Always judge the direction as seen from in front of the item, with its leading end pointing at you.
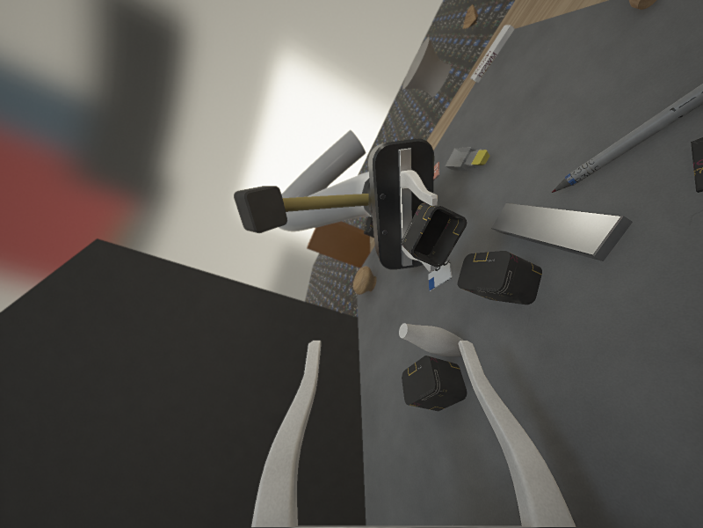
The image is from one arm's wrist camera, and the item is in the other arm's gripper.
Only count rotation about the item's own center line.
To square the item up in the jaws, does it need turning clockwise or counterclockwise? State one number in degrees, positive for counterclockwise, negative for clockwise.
31
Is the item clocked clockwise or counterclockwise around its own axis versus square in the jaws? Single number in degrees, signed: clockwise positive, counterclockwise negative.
31
